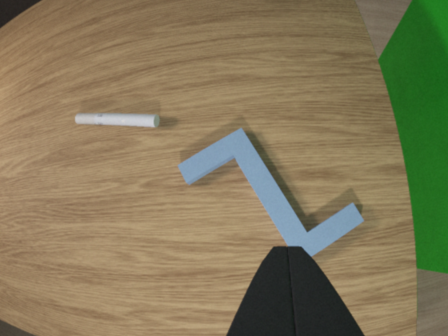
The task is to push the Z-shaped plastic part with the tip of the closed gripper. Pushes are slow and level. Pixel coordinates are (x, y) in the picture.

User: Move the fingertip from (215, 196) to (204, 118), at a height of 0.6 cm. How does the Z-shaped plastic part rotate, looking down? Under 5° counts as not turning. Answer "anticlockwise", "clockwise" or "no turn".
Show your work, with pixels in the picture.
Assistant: In the picture, it goes mostly up.
The center of mass is at (269, 193).
The push's line passes left of the center of mass.
Pushing up, left of the center of mass, turns it clockwise.
Answer: clockwise
